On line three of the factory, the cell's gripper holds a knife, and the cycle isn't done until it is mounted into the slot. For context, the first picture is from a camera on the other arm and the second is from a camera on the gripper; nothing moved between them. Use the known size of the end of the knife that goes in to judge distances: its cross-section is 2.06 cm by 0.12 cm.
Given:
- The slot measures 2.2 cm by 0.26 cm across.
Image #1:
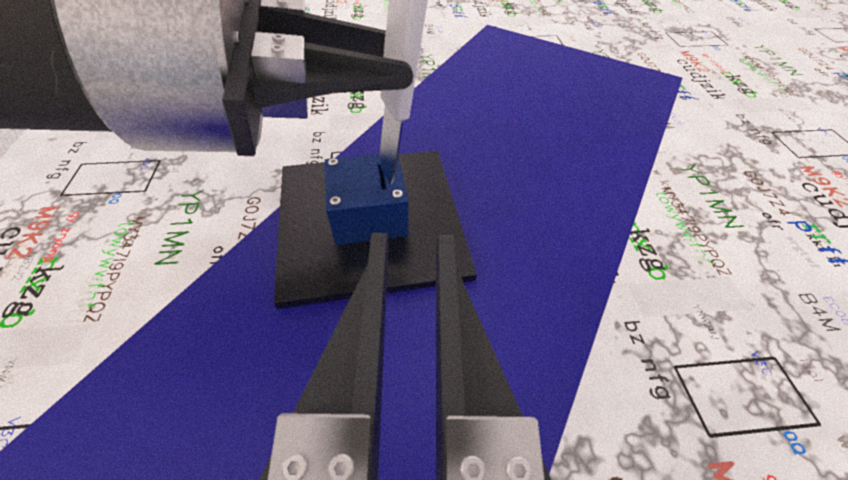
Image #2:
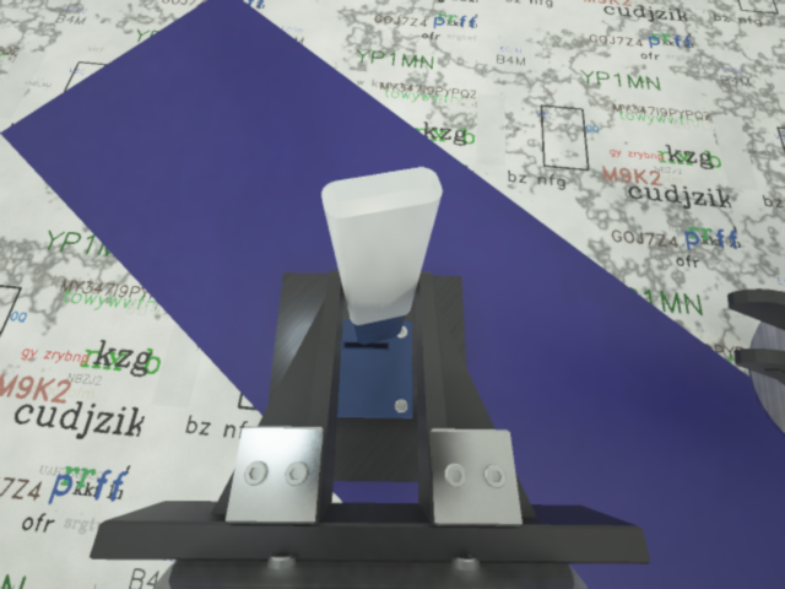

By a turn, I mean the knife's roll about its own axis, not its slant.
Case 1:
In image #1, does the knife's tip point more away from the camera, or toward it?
away
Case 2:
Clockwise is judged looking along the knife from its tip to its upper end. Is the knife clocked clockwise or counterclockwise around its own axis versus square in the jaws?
clockwise
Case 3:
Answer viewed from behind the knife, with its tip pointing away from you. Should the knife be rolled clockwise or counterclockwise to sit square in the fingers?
clockwise
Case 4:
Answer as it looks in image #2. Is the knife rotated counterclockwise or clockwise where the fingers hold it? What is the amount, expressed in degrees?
14° counterclockwise
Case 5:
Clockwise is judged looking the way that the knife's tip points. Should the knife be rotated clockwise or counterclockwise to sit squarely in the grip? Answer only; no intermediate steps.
clockwise
